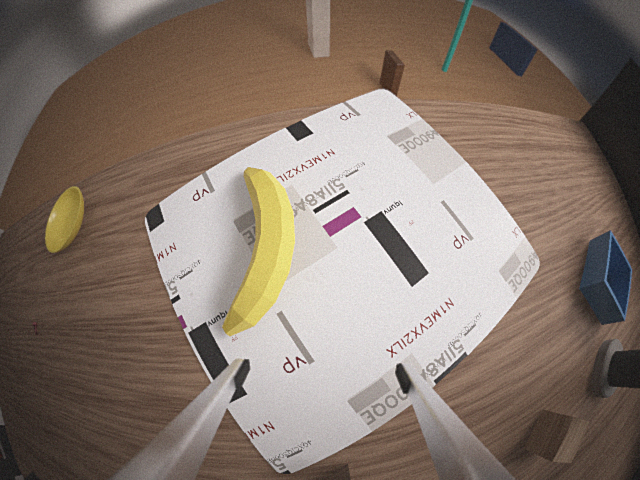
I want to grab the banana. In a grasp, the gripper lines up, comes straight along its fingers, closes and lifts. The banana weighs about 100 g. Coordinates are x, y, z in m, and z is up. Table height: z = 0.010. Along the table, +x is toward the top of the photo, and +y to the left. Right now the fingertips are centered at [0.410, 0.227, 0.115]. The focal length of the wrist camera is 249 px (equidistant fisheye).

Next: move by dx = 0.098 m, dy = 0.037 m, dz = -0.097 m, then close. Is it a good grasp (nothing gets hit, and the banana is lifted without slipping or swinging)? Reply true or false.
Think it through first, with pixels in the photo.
Open fingertips: [247, 234] and [317, 235]
Their height above the table: 0.008 m
Way in: clear.
The fingers overlap it by 0.027 m from their tips.
Width at the pads: 0.035 m
Once gripped, the pads press on it about 5° from head-on.
Weight: about 100 g
Center of mass: [264, 241]
The pads can hold that.
Answer: true

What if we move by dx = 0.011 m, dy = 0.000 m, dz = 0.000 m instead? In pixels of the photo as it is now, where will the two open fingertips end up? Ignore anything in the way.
[250, 339] and [395, 344]

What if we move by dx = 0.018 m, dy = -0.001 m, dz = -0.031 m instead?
[268, 325] and [382, 328]
